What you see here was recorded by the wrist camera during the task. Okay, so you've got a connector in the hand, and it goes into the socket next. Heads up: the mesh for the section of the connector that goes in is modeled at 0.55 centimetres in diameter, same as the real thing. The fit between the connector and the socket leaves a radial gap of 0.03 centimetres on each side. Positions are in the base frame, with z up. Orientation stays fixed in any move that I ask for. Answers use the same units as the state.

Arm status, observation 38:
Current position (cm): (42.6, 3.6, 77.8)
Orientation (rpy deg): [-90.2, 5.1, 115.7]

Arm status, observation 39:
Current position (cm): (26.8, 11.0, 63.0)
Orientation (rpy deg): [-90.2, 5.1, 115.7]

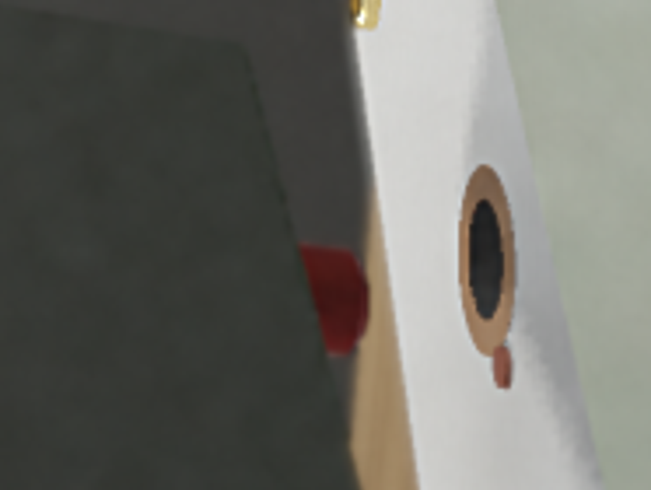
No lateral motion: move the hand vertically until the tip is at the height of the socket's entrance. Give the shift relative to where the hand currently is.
(0.0, 0.0, -0.6)
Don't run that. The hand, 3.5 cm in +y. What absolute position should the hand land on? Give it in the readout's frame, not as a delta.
(26.8, 14.5, 63.0)
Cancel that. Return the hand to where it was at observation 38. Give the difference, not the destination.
(15.8, -7.4, 14.8)
